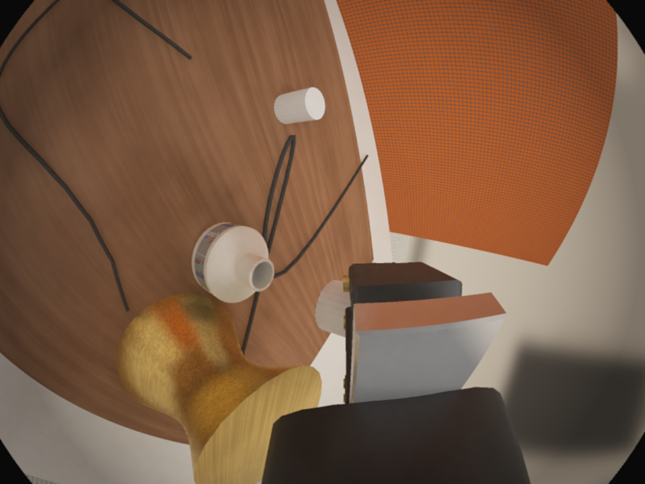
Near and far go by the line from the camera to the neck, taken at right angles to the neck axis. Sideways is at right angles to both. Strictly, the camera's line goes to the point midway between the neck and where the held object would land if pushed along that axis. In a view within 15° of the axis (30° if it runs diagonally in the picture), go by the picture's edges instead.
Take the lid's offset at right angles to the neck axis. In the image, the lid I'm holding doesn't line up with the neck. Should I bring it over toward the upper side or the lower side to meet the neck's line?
upper
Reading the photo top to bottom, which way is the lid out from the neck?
Toward the bottom
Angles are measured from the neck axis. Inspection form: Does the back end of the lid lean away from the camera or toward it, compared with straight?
The back end leans 5° toward the camera.
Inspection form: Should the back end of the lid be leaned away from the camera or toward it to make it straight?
The back end should be leaned 5° away from the camera.
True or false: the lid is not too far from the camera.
False
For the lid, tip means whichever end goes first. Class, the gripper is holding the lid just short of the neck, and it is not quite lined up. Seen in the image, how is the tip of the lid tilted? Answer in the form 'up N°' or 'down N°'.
down 4°
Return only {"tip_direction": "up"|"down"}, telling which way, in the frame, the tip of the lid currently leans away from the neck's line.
{"tip_direction": "down"}
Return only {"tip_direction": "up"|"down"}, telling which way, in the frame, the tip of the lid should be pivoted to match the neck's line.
{"tip_direction": "up"}
